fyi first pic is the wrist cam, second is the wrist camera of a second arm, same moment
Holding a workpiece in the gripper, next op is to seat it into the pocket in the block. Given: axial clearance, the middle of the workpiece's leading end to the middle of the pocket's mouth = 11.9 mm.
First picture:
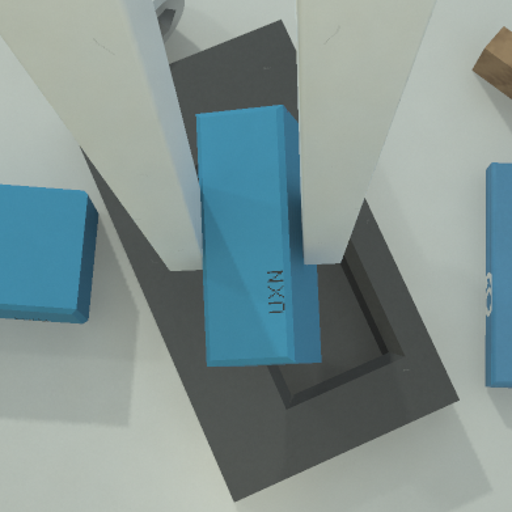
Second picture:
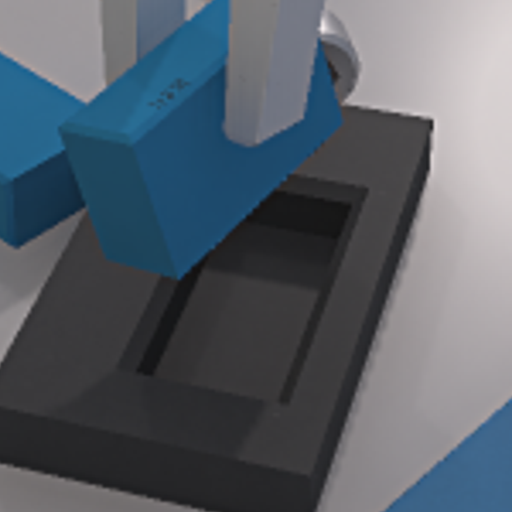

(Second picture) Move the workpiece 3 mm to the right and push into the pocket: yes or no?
No. Swing the workpiece's upper end 16° to the right and 5° toward the viewer, pivoting on its leading end. Turn it 22° anticlockwise, as seen from its upper end. Then make that move, and slide it straight in.
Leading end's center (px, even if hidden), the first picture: (278, 253)
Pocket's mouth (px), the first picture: (291, 263)
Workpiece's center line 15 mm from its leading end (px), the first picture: (253, 240)
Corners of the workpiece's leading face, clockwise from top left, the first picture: (240, 151), (306, 144), (317, 357), (250, 360)
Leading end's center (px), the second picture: (229, 194)
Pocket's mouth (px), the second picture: (249, 273)
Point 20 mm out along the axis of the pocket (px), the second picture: (251, 147)
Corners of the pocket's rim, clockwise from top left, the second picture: (226, 170), (353, 193), (277, 391), (134, 361)
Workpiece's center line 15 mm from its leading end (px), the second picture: (196, 94)
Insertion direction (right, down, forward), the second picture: [0.02, 0.83, 0.56]
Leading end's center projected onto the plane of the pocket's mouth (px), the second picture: (228, 267)
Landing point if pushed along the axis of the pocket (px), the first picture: (275, 269)
